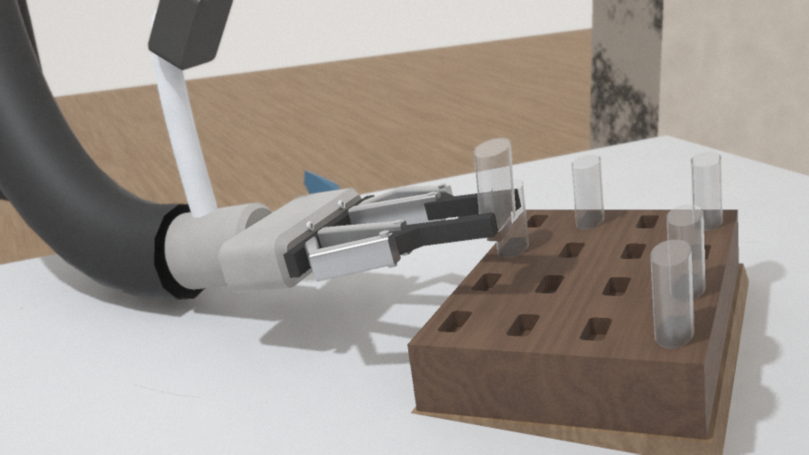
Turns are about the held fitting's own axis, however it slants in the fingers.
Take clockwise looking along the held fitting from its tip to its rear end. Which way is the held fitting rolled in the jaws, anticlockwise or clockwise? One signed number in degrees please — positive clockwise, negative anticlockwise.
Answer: 0.1
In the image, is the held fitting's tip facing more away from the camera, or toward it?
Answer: away
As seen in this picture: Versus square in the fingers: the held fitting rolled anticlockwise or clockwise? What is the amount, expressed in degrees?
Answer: anticlockwise, 0.1 degrees
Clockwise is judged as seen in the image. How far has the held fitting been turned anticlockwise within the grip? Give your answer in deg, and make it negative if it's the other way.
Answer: 0.1
